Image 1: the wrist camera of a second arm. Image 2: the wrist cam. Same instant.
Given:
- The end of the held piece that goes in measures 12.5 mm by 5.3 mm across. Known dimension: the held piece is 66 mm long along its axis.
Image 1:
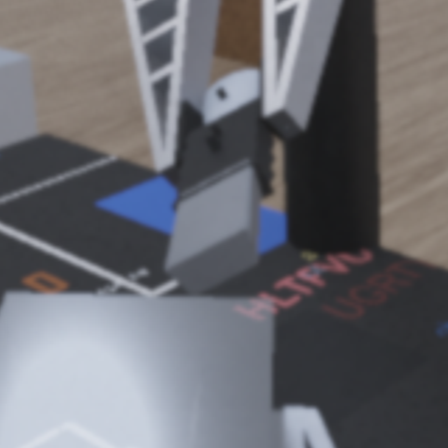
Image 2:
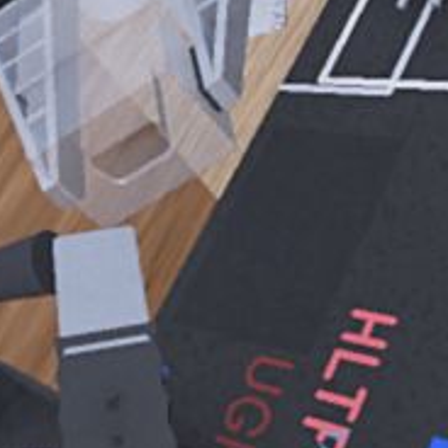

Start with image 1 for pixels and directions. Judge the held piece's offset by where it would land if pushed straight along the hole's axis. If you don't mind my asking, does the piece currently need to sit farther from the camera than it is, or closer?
farther
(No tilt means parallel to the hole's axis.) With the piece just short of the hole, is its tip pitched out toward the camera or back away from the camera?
Out toward the camera
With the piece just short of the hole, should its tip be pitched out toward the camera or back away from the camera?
Back away from the camera
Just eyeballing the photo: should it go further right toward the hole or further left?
It should go further left.
